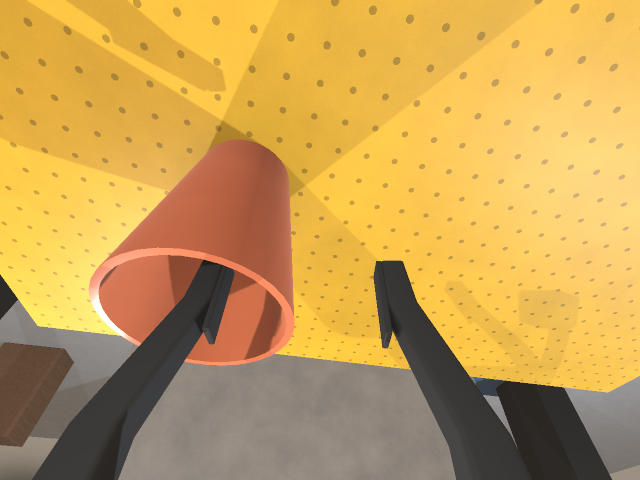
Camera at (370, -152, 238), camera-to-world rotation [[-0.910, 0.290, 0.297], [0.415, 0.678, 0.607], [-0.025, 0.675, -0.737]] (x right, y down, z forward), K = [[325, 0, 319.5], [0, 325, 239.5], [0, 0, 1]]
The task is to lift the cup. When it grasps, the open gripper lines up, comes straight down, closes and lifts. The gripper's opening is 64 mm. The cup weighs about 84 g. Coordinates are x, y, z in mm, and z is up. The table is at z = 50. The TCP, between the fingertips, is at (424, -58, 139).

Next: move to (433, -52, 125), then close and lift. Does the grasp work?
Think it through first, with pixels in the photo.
Open fingertips: (230, 259) and (358, 261)
Their height above the table: 75 mm
Way in: clear.
The fingers overlap it by 34 mm from their tips.
Width at the pads: 8 mm
Once gripped, the pads press on it about 5° from head-on.
Weight: about 84 g
Center of mass: (227, 231), 38 mm horizontally from the middle of where it's gripped
The pads can hold that.
Answer: Yes.

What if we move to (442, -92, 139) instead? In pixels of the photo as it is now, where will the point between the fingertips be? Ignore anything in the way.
(227, 226)

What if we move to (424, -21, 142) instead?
(334, 317)
